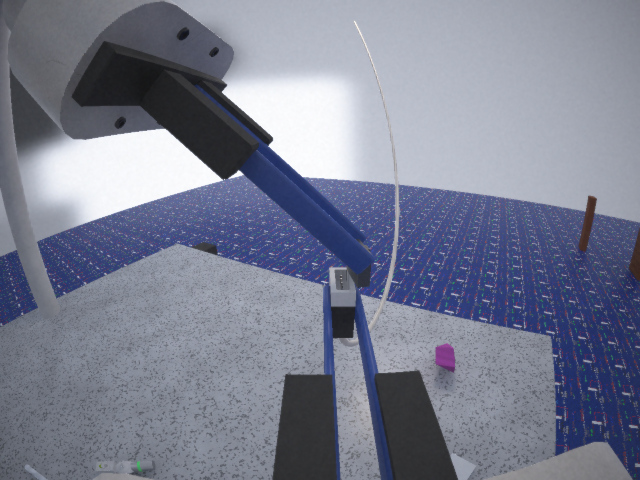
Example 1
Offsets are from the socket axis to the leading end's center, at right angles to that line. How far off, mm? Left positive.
-7 mm
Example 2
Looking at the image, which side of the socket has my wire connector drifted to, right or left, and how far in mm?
Right, 7 mm
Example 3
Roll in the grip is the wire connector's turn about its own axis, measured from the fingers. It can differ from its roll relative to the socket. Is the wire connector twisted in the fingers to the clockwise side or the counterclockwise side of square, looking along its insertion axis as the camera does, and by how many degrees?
the counterclockwise side, 10 degrees
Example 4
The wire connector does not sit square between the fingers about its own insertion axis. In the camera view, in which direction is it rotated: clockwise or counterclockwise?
Counterclockwise
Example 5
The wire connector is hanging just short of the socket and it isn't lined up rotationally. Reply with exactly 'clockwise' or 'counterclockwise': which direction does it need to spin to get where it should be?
clockwise
